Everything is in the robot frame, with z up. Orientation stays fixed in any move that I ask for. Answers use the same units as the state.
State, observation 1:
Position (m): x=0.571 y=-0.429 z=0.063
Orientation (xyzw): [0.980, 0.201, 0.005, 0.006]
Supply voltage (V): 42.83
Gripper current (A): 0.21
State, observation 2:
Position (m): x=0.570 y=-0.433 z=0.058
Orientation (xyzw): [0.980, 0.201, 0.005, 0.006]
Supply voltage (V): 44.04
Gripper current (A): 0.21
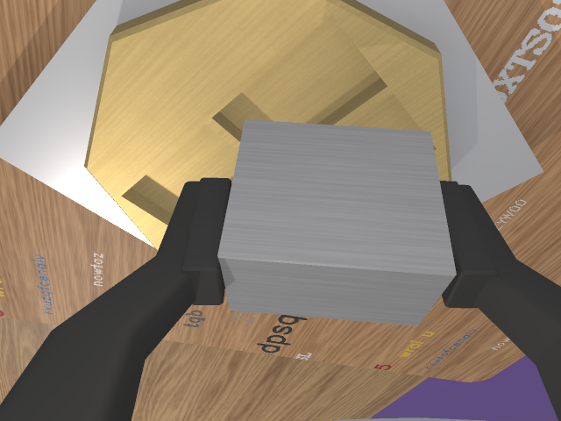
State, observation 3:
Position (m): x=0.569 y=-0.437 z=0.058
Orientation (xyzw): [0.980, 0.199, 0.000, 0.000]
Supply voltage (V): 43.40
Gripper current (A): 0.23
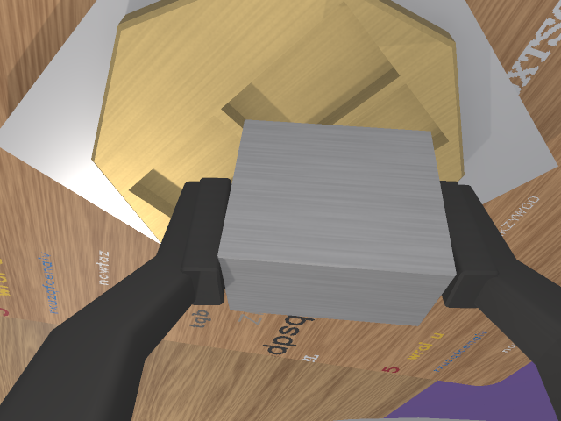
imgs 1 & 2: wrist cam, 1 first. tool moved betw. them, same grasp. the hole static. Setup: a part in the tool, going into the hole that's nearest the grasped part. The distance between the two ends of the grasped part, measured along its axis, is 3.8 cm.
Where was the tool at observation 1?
x=0.571 y=-0.429 z=0.063
